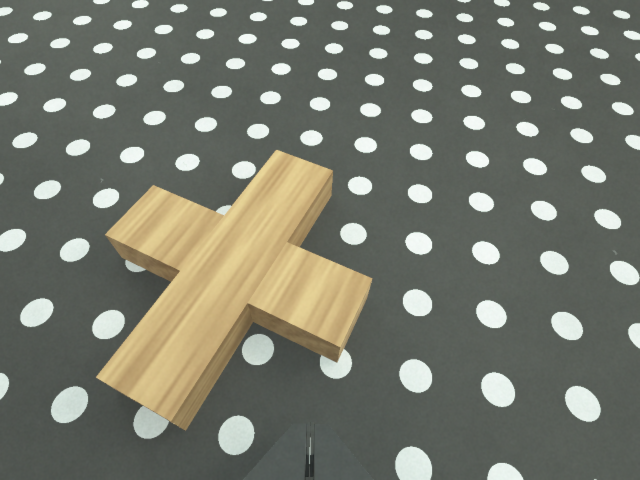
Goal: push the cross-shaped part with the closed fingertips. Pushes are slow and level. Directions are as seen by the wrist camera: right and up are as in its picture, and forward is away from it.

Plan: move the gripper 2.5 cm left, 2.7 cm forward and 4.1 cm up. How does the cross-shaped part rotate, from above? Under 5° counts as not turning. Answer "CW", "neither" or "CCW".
neither

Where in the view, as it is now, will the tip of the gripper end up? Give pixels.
(244, 283)
